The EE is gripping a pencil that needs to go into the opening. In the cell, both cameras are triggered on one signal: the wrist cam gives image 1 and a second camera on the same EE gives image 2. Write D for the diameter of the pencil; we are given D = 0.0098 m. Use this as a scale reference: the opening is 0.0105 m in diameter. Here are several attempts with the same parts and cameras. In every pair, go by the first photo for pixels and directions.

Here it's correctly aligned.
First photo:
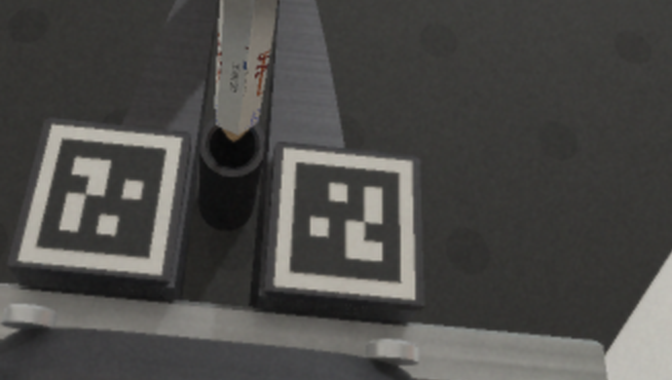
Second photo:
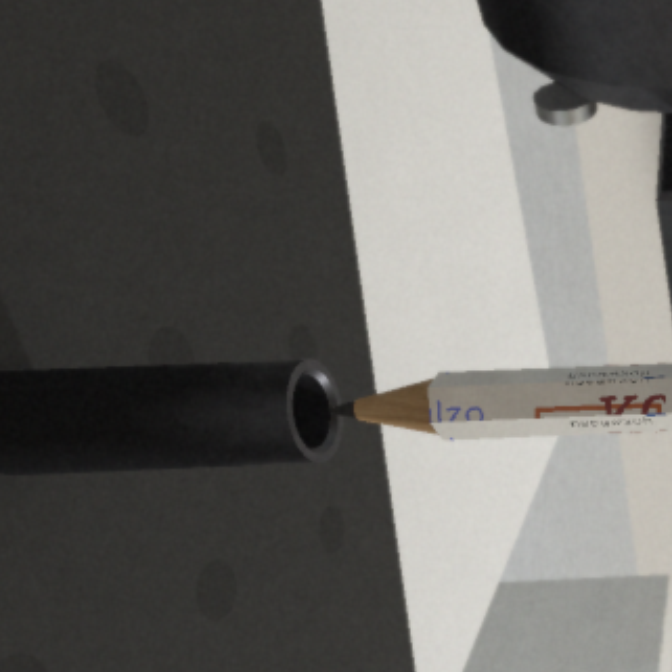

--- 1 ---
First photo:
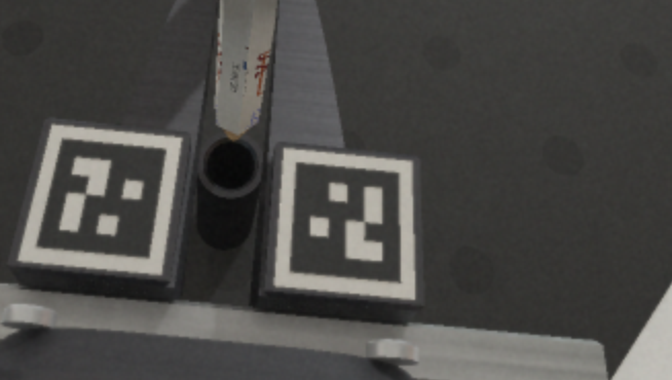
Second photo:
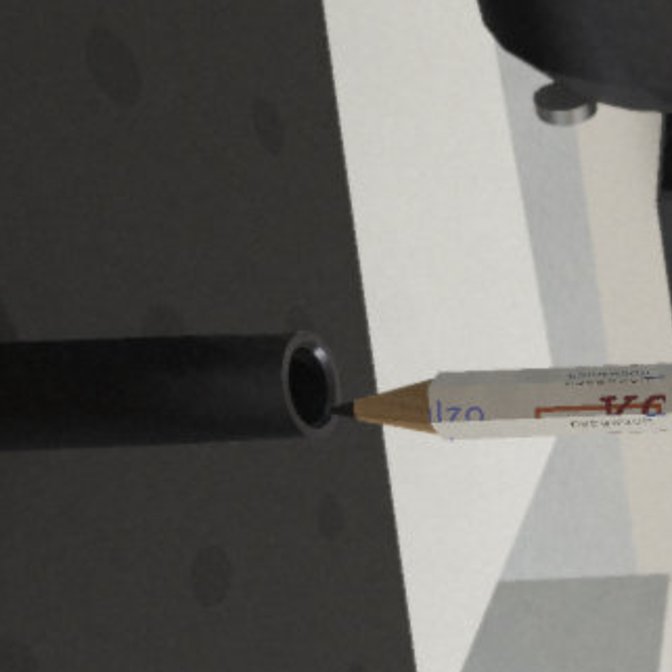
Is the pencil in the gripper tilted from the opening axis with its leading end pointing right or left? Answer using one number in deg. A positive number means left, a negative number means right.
0.0
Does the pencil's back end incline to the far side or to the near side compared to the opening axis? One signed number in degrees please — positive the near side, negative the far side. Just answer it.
0.0
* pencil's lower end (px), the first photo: (233, 140)
